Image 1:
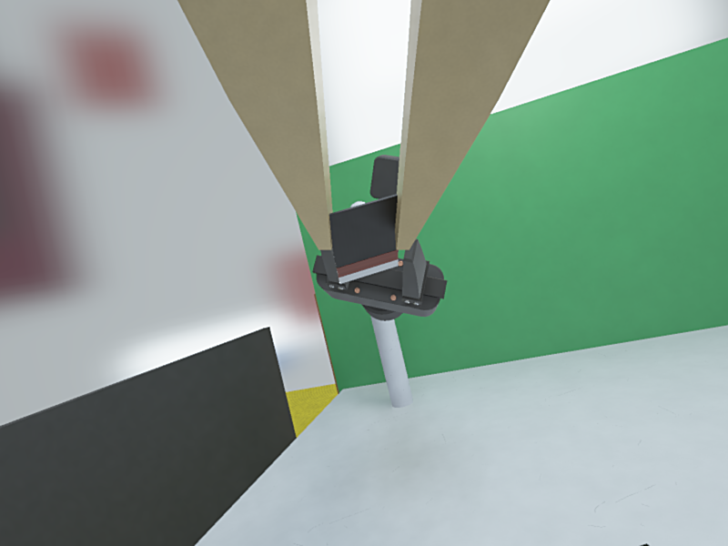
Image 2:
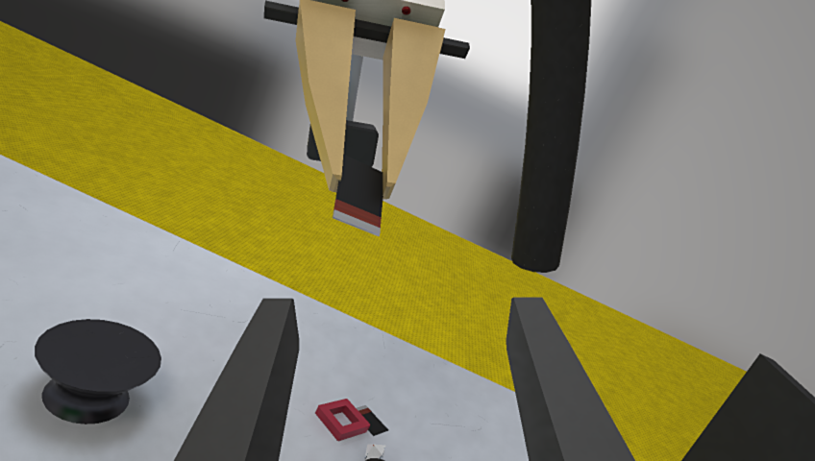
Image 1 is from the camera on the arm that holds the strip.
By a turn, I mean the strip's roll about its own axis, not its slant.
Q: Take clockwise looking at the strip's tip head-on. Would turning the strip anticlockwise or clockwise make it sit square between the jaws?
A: anticlockwise
